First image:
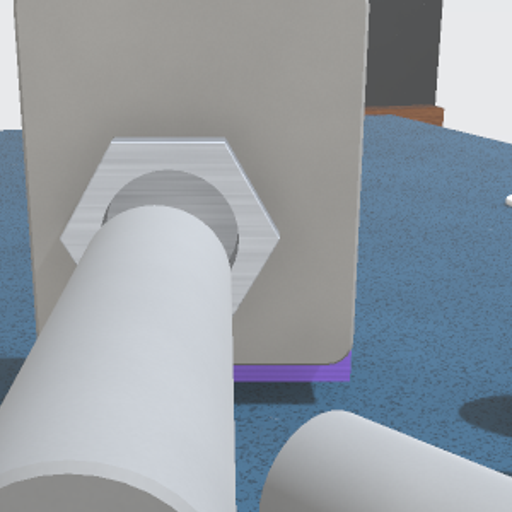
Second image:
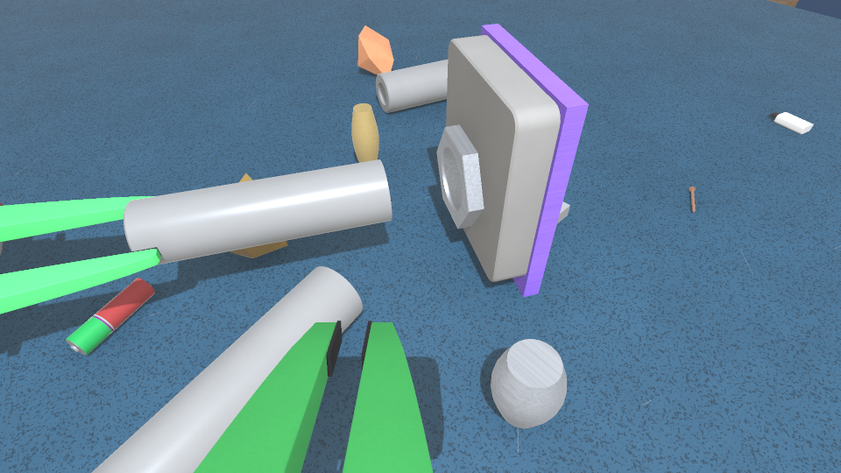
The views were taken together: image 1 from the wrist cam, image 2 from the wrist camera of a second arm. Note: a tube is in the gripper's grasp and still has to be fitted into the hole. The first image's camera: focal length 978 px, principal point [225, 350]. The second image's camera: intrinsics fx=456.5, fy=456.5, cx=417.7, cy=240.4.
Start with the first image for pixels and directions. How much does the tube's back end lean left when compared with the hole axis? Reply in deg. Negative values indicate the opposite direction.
0
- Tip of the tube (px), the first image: [156, 279]
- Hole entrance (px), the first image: [169, 239]
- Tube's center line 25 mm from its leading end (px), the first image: [148, 309]
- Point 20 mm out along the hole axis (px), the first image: [165, 256]
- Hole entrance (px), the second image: [451, 179]
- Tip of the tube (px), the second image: [384, 190]
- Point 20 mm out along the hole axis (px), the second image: [420, 185]
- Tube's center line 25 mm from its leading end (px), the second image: [344, 197]
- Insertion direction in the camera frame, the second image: [0.97, -0.19, 0.18]
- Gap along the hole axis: 42 mm
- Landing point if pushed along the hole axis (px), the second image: [450, 178]
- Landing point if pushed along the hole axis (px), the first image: [165, 239]
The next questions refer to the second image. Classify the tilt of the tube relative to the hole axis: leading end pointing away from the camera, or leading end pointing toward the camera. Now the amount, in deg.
0°
